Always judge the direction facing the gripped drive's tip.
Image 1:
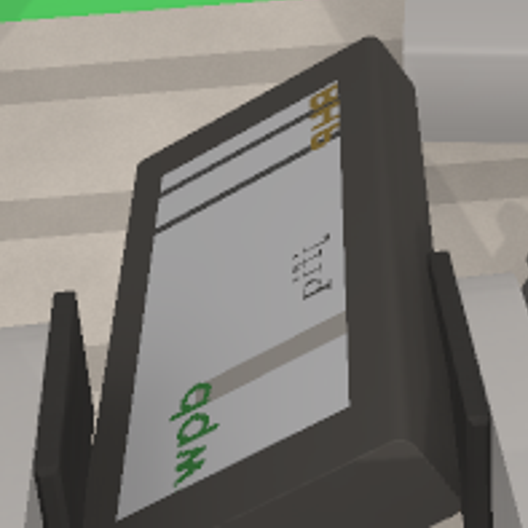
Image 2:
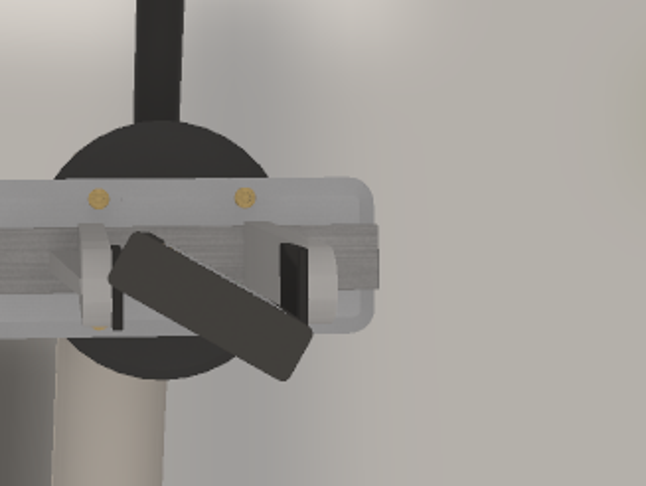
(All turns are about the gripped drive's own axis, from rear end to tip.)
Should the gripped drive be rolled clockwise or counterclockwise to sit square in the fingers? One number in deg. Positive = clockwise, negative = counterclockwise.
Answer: -30

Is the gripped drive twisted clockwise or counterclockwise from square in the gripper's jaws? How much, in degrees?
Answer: 30° clockwise
